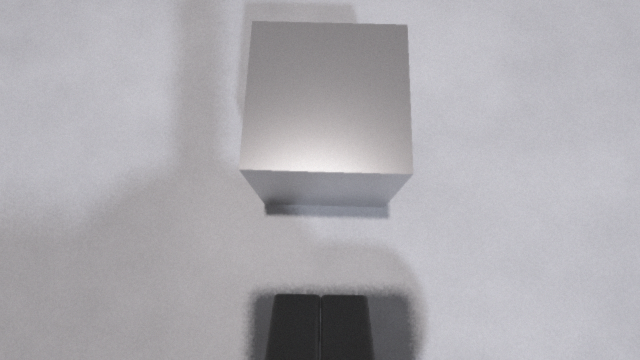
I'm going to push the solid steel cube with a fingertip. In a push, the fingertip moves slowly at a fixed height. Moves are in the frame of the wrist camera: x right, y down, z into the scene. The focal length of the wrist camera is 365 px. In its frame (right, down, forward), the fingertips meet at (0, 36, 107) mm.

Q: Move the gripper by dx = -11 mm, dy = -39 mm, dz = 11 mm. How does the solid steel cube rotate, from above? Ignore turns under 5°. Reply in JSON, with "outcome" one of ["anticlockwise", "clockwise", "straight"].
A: {"outcome": "clockwise"}

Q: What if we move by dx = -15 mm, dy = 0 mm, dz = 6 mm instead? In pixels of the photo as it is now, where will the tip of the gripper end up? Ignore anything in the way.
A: (272, 297)

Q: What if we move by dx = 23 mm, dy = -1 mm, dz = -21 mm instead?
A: (419, 327)
